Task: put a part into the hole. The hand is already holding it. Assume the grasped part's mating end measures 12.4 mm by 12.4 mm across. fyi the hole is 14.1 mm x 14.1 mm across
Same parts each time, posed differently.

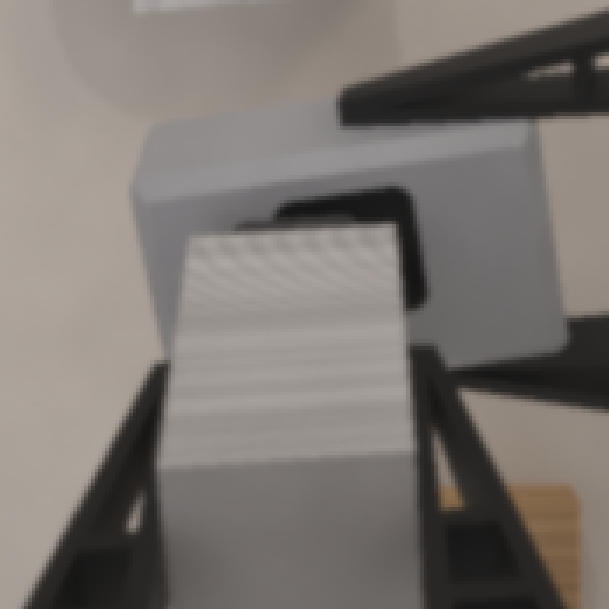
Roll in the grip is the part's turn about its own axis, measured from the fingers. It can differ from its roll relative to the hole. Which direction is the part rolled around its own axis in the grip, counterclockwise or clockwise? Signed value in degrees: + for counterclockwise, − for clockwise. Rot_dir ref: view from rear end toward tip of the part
0
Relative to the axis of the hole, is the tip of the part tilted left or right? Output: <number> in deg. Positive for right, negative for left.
-2
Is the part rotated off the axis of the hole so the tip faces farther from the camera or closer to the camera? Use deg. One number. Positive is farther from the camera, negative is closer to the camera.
-3
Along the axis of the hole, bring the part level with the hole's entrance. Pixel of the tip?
[298, 263]
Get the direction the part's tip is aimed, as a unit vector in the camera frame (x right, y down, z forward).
[-0.07, -0.31, 0.95]

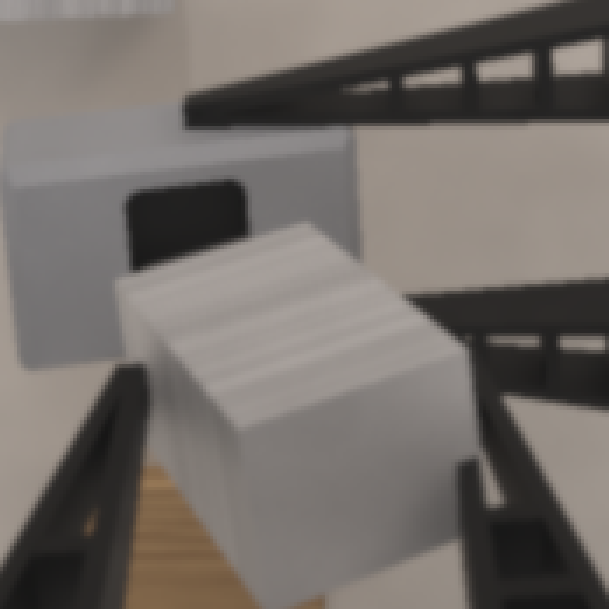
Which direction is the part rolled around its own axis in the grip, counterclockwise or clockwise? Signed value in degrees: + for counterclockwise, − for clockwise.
5
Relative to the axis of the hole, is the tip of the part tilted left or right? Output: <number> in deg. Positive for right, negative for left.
-15
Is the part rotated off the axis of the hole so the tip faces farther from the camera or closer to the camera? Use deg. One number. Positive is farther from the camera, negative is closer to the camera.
5
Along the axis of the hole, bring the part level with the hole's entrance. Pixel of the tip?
[186, 179]
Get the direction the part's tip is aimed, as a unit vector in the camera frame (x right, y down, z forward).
[-0.44, -0.12, 0.89]

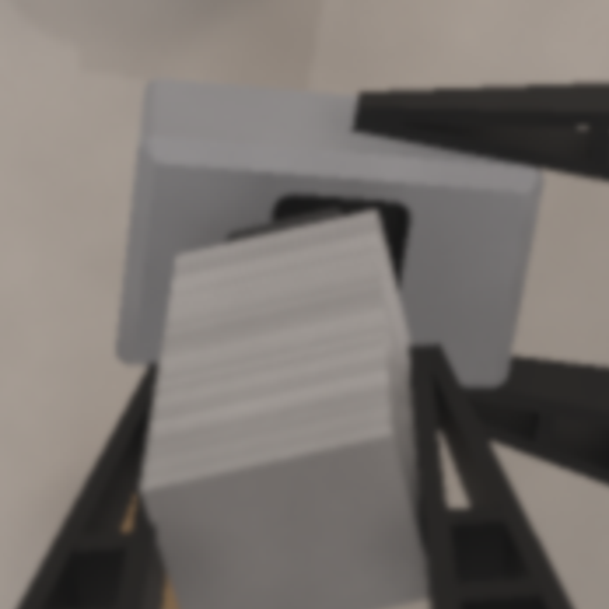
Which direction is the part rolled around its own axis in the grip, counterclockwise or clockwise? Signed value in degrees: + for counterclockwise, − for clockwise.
10
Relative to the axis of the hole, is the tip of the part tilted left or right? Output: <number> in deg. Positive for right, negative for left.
3
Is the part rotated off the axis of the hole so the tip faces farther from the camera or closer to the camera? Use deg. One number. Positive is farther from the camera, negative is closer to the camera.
0
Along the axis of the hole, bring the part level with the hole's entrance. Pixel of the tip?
[295, 254]
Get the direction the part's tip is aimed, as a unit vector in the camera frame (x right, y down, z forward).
[-0.07, -0.31, 0.95]

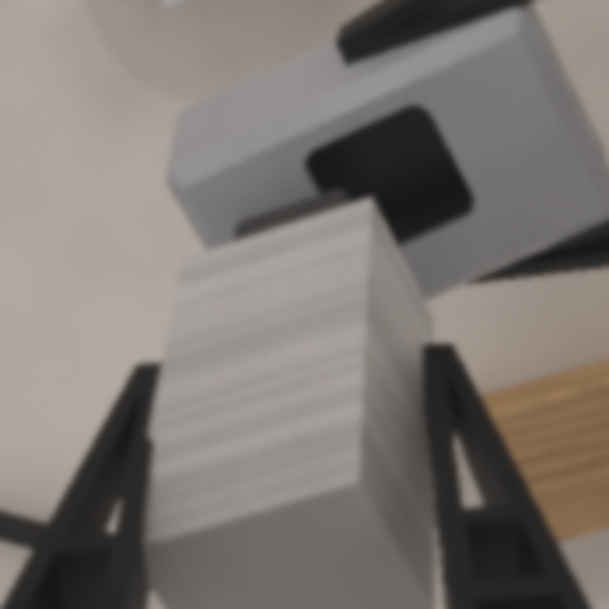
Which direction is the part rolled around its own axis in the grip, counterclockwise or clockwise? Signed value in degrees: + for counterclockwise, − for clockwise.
21
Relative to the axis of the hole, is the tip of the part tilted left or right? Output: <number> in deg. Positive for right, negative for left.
3
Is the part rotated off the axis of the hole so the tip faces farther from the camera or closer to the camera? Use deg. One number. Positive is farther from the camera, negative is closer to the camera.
-10
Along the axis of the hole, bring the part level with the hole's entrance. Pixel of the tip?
[313, 211]
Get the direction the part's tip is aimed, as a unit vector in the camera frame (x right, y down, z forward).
[-0.01, -0.46, 0.89]

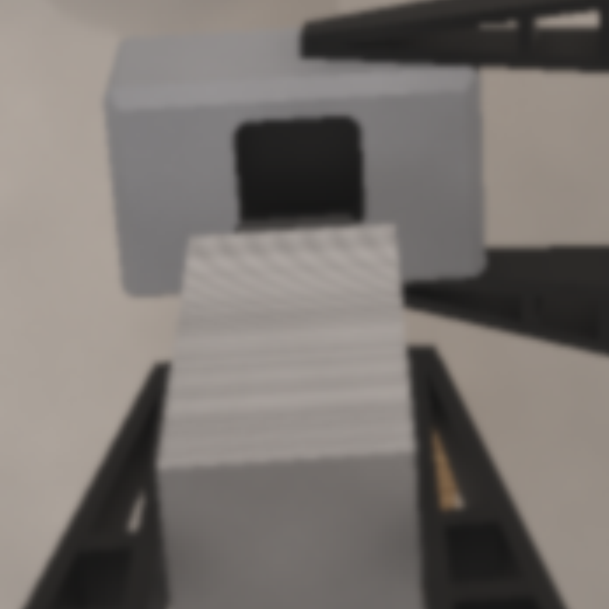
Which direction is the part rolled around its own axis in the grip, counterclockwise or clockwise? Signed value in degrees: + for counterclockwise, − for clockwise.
0
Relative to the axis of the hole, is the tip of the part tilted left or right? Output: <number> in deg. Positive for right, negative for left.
0
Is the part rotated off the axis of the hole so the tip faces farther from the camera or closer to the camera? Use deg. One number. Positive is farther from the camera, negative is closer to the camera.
0
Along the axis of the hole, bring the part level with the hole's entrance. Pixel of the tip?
[300, 175]
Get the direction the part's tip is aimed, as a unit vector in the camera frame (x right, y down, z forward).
[-0.07, -0.31, 0.95]

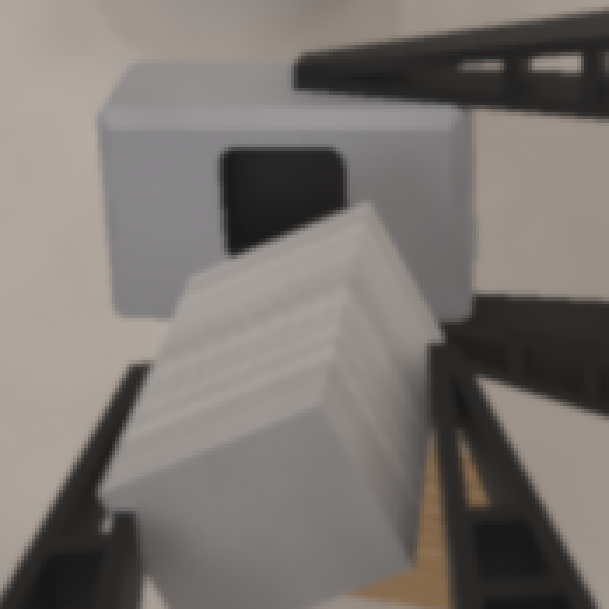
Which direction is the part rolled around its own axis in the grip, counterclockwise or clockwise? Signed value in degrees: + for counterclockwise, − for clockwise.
24
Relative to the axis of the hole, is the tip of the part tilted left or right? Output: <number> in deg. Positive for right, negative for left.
0
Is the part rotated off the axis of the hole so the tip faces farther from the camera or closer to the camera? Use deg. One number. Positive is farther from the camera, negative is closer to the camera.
0
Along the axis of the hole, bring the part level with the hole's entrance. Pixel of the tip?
[347, 192]
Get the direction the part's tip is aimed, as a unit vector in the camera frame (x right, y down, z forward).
[0.07, -0.26, 0.96]

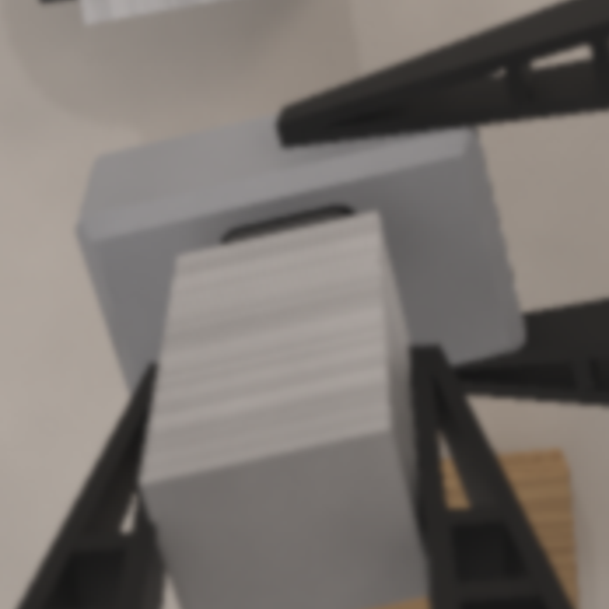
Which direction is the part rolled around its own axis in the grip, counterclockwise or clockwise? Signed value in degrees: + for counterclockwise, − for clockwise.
10
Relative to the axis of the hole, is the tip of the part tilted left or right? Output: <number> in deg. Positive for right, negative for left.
0
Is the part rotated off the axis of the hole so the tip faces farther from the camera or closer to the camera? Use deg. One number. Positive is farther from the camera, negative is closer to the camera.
1
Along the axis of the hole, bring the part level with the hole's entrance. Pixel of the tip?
[297, 264]
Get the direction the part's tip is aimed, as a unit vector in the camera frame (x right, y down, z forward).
[-0.06, -0.29, 0.95]

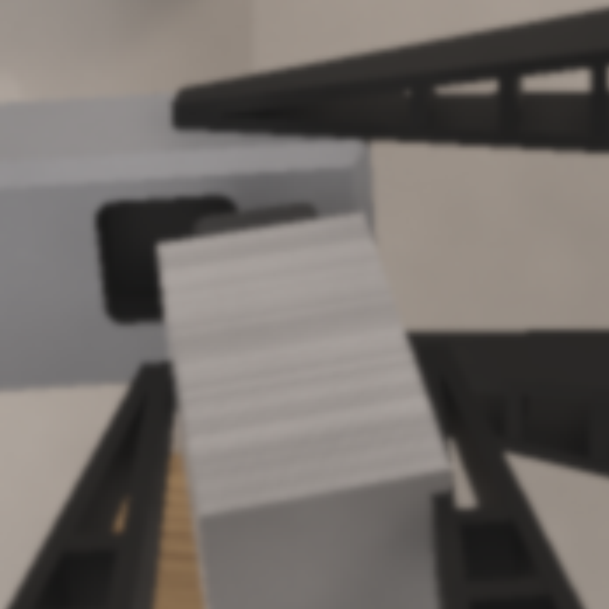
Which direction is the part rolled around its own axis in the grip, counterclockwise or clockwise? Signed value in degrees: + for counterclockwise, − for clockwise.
-1
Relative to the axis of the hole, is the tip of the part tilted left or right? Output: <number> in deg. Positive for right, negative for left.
-11
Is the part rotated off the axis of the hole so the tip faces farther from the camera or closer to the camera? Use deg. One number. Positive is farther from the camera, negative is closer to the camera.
-5
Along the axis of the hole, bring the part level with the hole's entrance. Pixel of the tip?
[257, 248]
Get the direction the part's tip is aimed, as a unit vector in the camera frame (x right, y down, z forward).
[-0.24, -0.40, 0.88]
